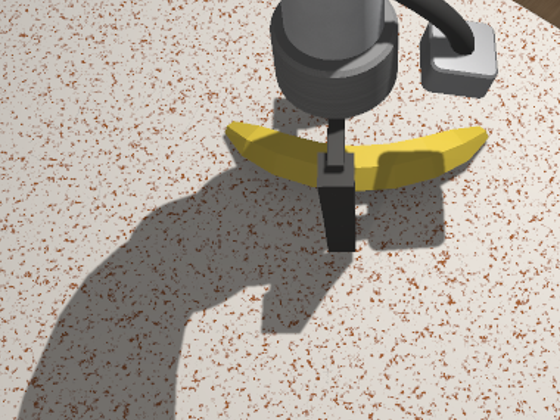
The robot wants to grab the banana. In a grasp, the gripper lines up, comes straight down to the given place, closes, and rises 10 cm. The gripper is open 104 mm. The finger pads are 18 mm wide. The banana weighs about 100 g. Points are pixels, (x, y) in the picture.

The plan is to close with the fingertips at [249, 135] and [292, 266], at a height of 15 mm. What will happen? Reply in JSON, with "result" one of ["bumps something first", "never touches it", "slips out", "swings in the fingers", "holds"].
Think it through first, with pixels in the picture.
Way in: a finger hits the banana at [258, 126].
Answer: {"result": "bumps something first"}
